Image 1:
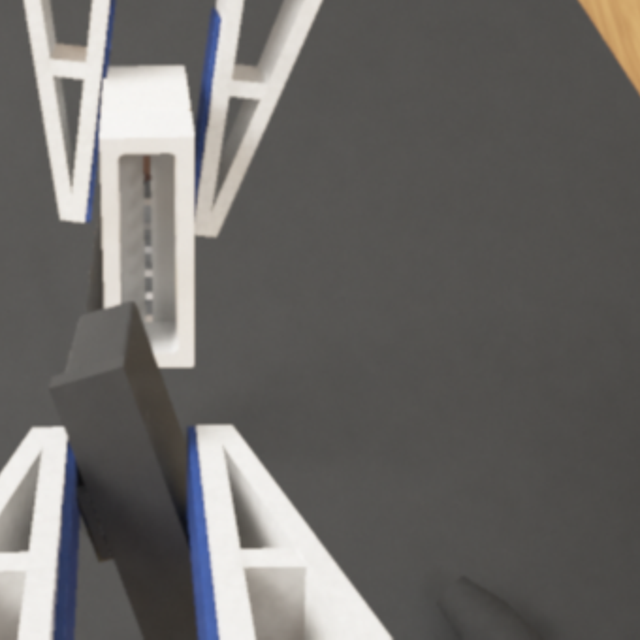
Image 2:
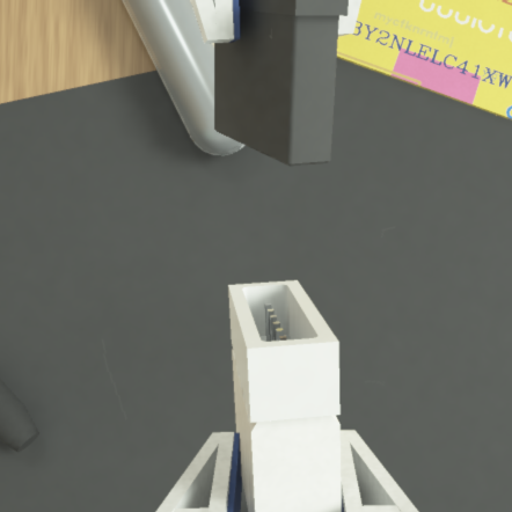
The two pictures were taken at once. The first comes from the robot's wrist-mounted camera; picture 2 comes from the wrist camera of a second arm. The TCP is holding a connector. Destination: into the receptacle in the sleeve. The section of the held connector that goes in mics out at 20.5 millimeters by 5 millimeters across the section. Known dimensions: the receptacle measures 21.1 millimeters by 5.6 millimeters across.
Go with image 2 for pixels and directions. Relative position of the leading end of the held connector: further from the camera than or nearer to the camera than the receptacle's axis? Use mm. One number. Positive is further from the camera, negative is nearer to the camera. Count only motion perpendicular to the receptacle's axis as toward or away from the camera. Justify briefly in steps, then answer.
Image 2: leading end at (267, 145), receptacle at (275, 309)
Image 1: leading end at (146, 416), receptacle at (148, 256)
Let g be the gap along the axis, d the offset away from image 2's camera, and s the offset to the right in image 2
s ≈ -0.3 mm
In image 2 it looks 18.3 mm out along the axis: 0.96 g + 0.28 d = 18.3
In image 1 it looks 13.4 mm out along the axis: 0.43 g + 0.89 d - 0.12 s = 13.4
Solving: g = 17.1 mm, d = 6.8 mm
=> 6.8
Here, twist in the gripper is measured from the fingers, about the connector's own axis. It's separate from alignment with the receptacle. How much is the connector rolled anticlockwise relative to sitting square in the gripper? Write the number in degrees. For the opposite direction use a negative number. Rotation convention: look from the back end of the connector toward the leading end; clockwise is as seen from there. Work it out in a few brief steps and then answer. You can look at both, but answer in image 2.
Across its leading end, its midline runs from (246, 147) to (287, 144)
Square in the fingers, that would run from (244, 145) to (289, 145)
So it's rolled about 18° anticlockwise
=> 18
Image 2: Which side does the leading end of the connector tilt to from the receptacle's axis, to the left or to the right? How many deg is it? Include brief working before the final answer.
Leading end at (267, 145)
10 mm back along its center line: (269, 52)
If it were straight, that would be at (263, 51)
The difference has a component of 6.3 px to the right
At about 9.31 px/mm, that's 6.3 / 9.31 = 0.7 mm
Its back end leans asin(0.7 / 10) = 4° that way, so its leading end points to the left
=> left, 4 deg
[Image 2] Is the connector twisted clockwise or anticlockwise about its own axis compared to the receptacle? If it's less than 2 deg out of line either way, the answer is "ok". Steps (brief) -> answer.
Across its leading end, its midline runs from (246, 147) to (287, 144)
Matched to the receptacle, that would run from (244, 145) to (289, 145)
So it's rolled about 18° anticlockwise
=> anticlockwise
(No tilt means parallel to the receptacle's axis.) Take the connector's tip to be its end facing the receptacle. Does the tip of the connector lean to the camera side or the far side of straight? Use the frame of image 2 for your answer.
It leans to the far side, by 7°.
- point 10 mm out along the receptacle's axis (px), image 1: (150, 305)
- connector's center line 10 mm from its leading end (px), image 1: (140, 473)
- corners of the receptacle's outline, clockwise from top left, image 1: (116, 153), (177, 152), (178, 353), (121, 353)
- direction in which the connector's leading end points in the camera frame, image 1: [0.07, -0.23, 0.97]
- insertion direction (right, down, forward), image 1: [0.02, -0.36, 0.93]
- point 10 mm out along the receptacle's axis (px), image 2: (272, 218)
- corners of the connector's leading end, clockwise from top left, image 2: (212, 131), (250, 129), (332, 163), (288, 167)
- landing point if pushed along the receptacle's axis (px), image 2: (272, 293)
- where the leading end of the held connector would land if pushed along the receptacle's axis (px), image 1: (143, 319)
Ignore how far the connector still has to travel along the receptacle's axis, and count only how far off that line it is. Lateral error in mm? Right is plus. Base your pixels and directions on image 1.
-0.6 mm
